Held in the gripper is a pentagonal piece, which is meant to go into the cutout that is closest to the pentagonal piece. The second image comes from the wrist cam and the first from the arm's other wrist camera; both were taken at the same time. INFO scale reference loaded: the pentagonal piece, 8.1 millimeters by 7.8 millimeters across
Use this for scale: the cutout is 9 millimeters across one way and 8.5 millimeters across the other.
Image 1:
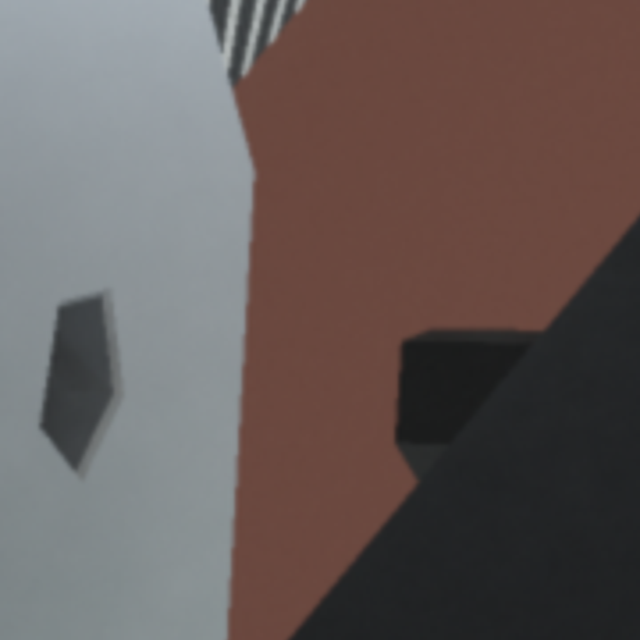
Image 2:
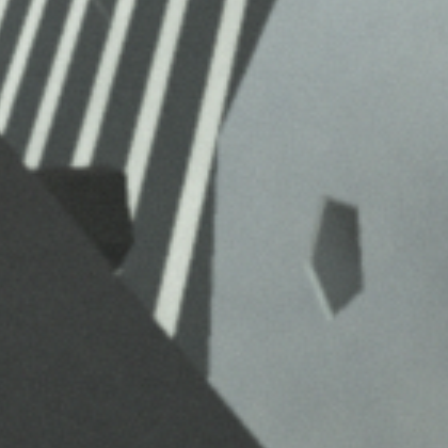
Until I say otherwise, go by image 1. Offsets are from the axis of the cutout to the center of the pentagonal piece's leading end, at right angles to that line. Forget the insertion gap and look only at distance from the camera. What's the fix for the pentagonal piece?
Move it toward the camera.

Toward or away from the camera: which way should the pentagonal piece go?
Toward the camera

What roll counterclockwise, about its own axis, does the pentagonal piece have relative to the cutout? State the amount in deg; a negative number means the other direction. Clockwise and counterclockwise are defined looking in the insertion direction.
0

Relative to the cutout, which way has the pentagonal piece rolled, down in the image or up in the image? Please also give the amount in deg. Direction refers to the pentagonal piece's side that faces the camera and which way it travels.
0°

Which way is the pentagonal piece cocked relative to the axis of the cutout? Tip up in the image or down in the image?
down

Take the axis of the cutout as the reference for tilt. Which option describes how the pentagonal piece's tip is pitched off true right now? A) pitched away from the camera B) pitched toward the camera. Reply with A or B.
A
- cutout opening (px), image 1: [84, 379]
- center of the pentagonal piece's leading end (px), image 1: [418, 403]
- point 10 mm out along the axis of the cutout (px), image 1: [282, 396]
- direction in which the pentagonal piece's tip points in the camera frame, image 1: [-0.99, -0.02, 0.12]
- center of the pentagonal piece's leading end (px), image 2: [117, 215]
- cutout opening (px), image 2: [334, 255]
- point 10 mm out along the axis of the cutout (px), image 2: [203, 254]
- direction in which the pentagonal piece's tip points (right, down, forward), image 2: [0.99, -0.06, 0.09]
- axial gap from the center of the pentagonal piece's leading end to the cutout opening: 16 mm
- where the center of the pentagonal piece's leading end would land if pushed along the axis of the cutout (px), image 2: [320, 217]
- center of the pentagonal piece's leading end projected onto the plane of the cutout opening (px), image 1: [114, 376]
